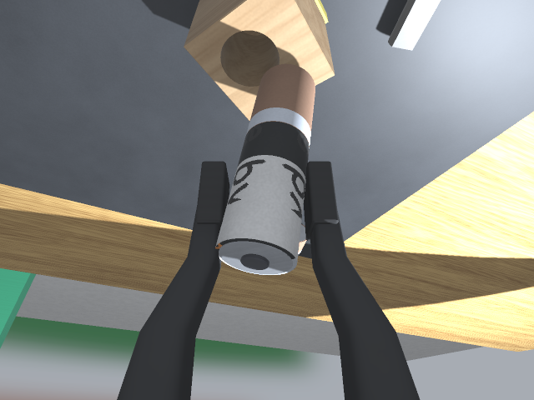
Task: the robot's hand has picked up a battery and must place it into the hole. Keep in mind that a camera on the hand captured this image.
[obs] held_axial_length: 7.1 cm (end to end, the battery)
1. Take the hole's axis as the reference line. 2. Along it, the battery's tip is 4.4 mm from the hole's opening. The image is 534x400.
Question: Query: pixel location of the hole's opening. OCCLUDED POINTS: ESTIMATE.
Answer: x=250, y=60
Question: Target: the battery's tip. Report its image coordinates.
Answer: x=287, y=89
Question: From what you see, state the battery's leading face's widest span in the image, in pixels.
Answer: 56
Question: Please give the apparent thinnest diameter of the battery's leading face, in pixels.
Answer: 48
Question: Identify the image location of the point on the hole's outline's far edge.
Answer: x=250, y=86
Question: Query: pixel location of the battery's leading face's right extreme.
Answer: x=315, y=92
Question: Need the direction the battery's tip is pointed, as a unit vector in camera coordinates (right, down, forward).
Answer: [0.16, -0.82, 0.56]
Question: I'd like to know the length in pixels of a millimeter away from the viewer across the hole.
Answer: 2.6
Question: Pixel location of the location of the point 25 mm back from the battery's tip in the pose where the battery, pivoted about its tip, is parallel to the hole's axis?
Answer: x=288, y=134
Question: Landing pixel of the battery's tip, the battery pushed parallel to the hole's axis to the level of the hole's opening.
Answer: x=287, y=82
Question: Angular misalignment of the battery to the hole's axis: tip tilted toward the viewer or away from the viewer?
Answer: toward
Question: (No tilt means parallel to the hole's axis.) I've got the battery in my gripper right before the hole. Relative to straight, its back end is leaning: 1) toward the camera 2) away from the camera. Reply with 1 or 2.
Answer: 2
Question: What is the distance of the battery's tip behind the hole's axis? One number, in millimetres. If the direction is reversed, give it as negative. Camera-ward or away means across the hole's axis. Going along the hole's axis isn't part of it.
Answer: +8.4
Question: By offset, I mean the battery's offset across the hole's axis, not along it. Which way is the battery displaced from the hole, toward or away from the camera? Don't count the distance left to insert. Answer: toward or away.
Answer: away
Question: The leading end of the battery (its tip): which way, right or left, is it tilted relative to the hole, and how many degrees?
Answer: Right, 8°
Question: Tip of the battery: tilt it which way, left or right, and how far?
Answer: 8° to the left
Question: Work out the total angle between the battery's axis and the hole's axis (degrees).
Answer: 8
